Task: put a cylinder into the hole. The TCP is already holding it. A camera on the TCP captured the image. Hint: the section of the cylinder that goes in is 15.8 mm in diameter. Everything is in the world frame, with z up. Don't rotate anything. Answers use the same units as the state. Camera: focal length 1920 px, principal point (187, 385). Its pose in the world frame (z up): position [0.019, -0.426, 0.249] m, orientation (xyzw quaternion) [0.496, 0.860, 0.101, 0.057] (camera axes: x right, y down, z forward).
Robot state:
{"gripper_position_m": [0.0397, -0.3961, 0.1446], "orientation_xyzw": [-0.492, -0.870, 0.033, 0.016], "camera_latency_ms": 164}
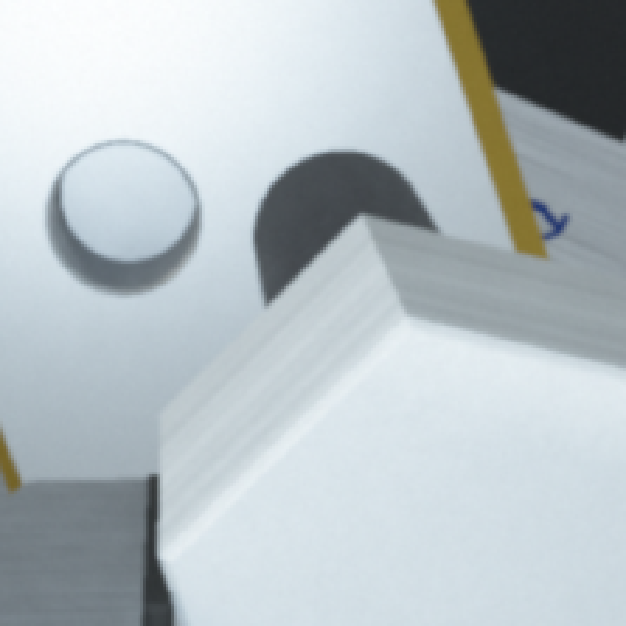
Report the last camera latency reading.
164 ms
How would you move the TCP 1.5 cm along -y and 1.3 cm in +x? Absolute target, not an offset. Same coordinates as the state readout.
[0.0527, -0.4111, 0.1446]
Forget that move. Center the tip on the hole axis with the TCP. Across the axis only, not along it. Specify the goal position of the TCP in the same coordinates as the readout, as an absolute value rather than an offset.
[0.0534, -0.4121, 0.1446]
